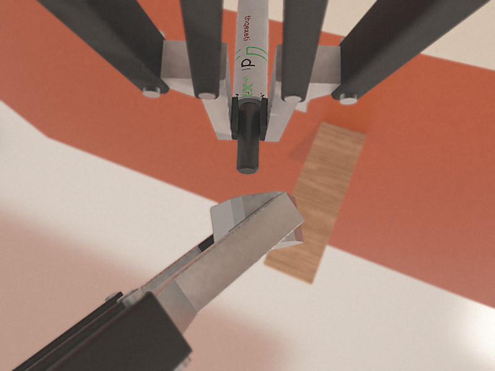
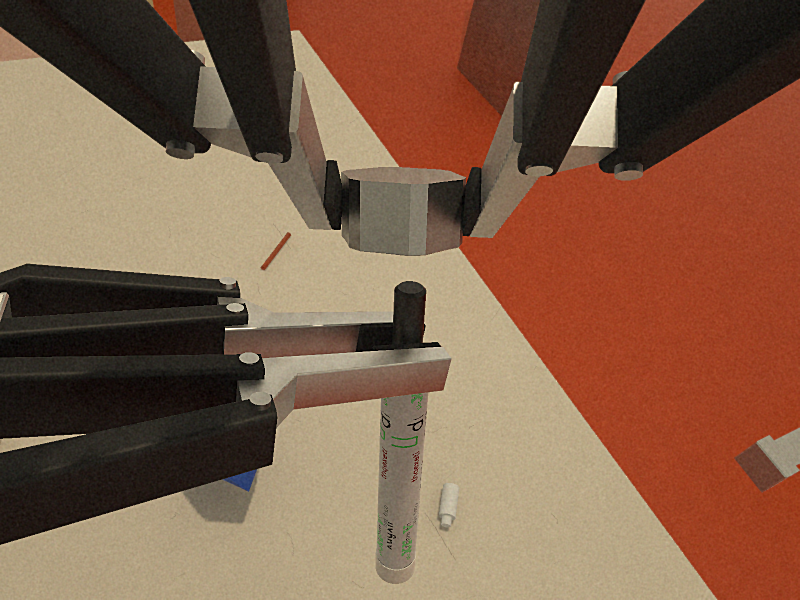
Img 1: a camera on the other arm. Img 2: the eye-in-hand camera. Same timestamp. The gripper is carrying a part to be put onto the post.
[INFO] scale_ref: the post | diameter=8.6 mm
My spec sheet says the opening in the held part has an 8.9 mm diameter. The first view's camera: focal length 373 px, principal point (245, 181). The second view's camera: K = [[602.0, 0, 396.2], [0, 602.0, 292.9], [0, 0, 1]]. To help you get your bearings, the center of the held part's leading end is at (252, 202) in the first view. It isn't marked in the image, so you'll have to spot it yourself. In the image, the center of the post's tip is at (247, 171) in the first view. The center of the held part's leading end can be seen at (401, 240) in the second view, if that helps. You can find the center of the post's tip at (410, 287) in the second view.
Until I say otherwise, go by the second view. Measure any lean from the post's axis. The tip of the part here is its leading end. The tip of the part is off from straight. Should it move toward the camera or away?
away

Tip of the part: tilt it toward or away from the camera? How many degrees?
Away, 12°

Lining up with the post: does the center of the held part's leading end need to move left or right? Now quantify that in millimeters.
3.1 mm right

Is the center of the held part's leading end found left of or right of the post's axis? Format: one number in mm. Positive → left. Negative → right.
3.1

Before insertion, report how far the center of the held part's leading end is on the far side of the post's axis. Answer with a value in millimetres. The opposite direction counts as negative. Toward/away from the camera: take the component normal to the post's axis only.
1.2
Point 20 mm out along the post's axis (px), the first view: (245, 223)
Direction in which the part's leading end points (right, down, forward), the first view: [-0.16, -0.95, 0.25]
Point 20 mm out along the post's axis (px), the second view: (414, 217)
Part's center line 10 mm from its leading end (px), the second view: (402, 201)
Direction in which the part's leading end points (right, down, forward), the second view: [-0.02, 0.95, 0.32]
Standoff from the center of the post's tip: 12.9 mm
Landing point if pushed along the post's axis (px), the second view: (399, 284)
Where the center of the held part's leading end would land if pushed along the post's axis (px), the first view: (253, 169)
